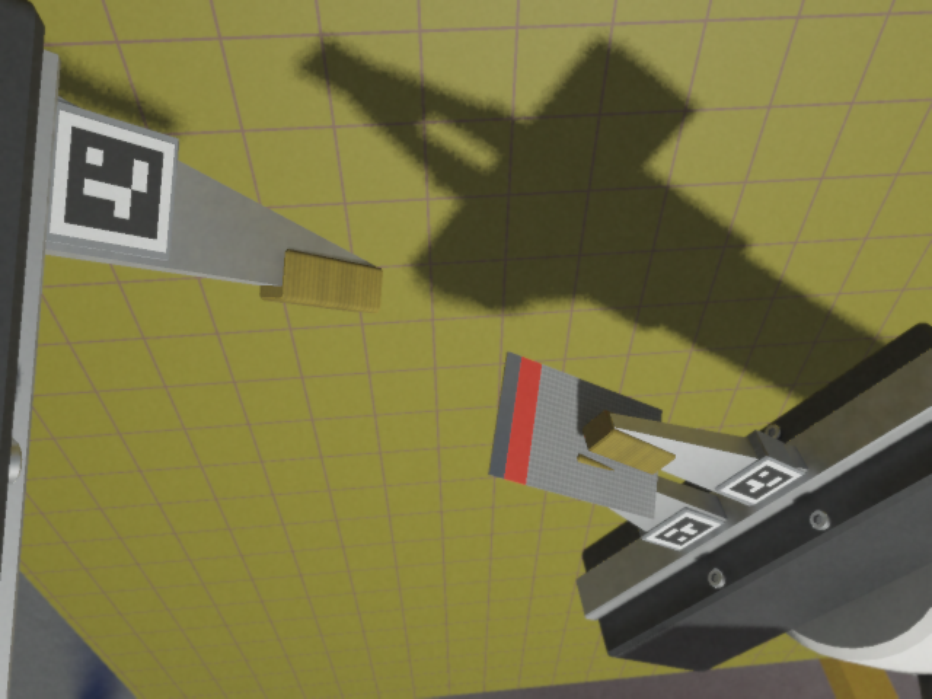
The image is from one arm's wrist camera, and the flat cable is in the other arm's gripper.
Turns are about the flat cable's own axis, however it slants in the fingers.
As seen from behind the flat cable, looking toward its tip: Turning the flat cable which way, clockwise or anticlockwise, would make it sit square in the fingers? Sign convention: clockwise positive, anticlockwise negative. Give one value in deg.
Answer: 29.8
